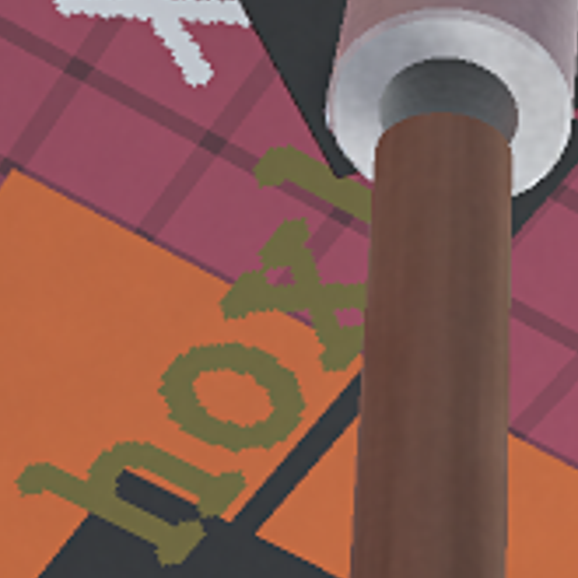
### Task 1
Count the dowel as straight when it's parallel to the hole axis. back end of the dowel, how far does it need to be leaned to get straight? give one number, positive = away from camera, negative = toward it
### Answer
-14°

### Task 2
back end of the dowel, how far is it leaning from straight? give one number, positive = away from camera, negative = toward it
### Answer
+14°

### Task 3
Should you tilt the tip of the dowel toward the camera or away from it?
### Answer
away

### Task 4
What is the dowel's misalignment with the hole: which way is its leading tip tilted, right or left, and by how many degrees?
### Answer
Left, 5 degrees
